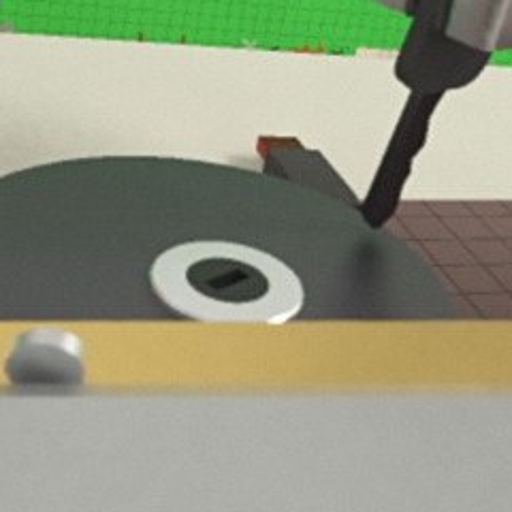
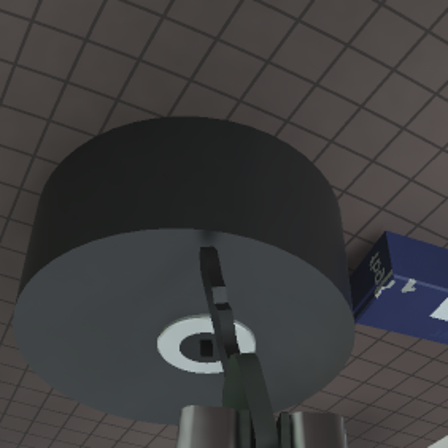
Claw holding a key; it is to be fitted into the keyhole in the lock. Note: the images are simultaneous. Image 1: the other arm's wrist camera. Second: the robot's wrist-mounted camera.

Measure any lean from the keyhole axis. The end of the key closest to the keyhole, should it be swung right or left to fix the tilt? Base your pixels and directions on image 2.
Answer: It should be swung right.
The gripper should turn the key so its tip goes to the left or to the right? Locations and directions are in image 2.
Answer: So the tip goes to the right.
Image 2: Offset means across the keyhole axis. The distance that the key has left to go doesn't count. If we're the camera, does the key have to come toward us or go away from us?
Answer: away from us
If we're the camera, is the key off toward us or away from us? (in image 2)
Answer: toward us
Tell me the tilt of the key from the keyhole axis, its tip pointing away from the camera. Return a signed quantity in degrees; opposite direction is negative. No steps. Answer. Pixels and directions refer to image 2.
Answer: 0
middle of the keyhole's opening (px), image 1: (227, 279)
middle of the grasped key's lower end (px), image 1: (372, 224)
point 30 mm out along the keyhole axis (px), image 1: (262, 101)
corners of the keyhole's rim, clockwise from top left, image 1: (203, 282), (237, 268), (251, 277), (217, 291)
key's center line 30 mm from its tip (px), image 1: (433, 84)
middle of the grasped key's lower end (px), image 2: (206, 250)
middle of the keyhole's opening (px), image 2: (206, 348)
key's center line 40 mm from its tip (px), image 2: (247, 423)
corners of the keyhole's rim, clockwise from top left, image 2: (199, 339), (212, 339), (213, 356), (200, 356)
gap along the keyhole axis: 0.4 mm
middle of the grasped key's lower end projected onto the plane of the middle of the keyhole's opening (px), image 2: (206, 248)
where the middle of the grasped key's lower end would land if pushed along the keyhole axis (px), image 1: (372, 226)
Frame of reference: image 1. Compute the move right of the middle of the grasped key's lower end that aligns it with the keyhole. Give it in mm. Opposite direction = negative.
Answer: -21.7
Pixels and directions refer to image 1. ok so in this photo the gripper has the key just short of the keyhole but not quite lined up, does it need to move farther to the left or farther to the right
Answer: farther to the left
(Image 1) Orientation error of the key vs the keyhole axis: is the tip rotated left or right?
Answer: left
